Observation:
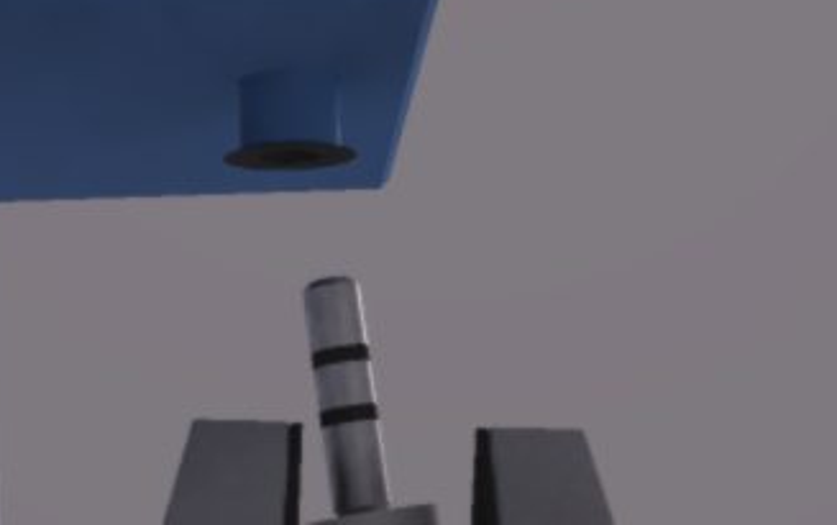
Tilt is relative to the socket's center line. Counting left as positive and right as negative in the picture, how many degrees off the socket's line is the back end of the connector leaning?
-6°
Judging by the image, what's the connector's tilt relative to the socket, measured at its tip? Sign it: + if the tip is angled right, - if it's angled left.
-6°
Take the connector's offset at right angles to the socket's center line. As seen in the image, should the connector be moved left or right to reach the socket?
Left
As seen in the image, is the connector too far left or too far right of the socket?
Too far right
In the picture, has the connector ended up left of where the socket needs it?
No
